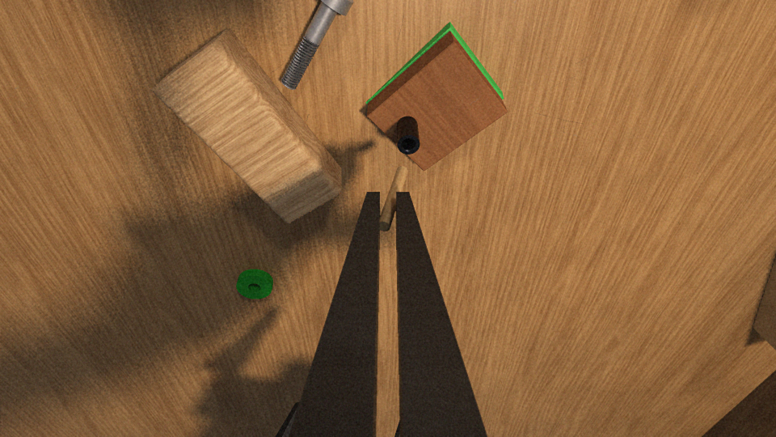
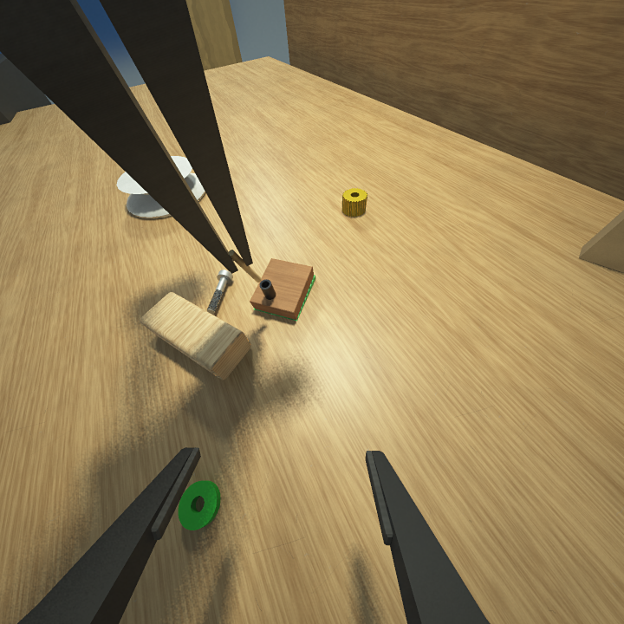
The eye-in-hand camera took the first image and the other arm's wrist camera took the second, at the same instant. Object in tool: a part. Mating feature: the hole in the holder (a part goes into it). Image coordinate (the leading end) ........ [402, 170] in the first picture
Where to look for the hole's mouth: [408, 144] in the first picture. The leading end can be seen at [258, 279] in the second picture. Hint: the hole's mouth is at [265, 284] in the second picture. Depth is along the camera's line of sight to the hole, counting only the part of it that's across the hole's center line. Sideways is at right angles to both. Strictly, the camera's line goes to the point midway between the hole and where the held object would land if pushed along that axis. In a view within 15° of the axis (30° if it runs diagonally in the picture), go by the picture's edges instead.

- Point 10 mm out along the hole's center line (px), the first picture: [409, 157]
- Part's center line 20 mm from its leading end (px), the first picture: [393, 198]
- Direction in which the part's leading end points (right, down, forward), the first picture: [0.21, -0.65, 0.73]
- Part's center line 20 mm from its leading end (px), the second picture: [245, 266]
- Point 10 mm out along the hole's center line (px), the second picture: [261, 277]
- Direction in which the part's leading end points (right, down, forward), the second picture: [0.31, 0.35, 0.88]
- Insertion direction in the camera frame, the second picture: [0.12, 0.45, 0.88]
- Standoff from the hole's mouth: 1.45 cm
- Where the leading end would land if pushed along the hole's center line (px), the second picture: [263, 289]
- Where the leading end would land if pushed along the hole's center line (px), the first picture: [401, 152]
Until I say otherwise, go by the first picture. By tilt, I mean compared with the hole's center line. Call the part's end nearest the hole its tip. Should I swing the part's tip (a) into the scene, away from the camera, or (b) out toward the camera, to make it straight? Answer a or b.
b
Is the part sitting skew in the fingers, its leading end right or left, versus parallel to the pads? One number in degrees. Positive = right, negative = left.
12
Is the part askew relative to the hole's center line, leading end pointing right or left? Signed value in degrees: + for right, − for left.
12
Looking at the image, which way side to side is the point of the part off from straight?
Right
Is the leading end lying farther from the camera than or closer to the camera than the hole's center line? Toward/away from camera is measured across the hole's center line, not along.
Farther
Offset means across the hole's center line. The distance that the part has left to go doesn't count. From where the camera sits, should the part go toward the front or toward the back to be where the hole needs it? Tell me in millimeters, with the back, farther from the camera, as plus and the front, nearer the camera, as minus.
-3.9 mm
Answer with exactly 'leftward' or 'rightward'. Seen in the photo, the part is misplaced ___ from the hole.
leftward
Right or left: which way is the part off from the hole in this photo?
It's off to the left.
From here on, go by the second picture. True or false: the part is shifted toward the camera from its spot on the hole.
True
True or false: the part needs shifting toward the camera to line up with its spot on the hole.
False
